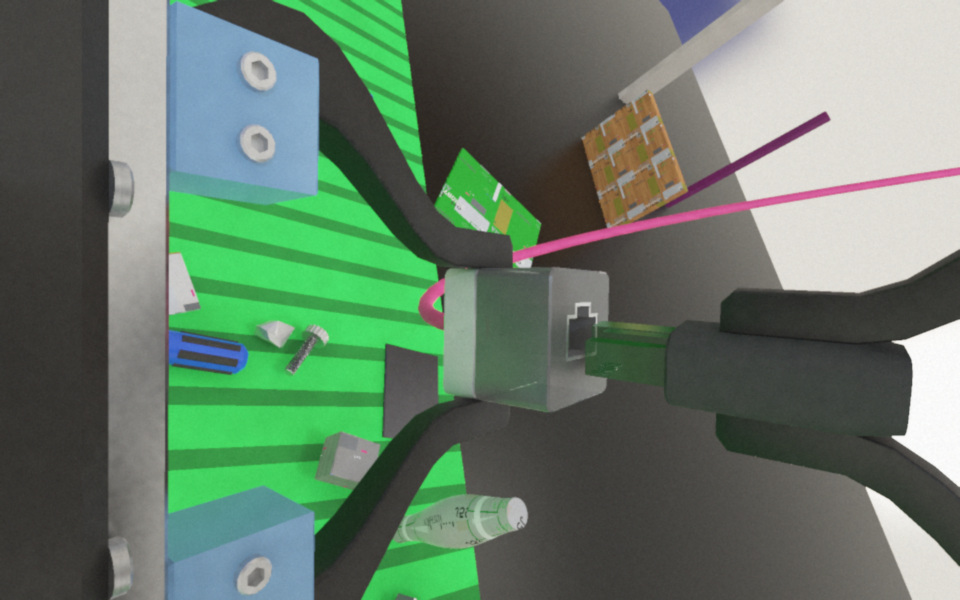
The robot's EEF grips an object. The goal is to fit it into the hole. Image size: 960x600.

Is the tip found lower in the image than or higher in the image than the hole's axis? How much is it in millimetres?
lower, 2.6 mm

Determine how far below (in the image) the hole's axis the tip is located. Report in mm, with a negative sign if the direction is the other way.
+2.6

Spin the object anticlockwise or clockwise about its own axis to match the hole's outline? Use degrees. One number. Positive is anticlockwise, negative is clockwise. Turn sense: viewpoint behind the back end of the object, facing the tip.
-8

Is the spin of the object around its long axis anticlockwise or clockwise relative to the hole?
anticlockwise

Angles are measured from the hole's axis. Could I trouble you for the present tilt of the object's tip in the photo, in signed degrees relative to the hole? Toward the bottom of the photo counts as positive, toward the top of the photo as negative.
-2°

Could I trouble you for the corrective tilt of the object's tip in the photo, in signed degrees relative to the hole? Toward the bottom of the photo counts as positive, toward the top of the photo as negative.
+2°

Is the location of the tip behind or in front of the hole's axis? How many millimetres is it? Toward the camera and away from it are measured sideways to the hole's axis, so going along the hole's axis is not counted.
behind, 3.9 mm

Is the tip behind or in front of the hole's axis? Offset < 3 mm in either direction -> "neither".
behind

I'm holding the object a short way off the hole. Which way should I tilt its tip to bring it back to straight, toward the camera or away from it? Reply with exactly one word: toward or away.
away

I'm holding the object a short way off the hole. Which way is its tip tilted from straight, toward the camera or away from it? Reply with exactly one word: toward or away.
toward
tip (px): (596, 350)
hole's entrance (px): (582, 336)
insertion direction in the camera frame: [-0.81, -0.03, 0.59]
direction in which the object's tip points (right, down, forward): [-0.83, -0.06, 0.56]
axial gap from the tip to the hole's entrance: 1.3 mm
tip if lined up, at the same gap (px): (588, 336)
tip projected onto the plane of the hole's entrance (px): (589, 349)
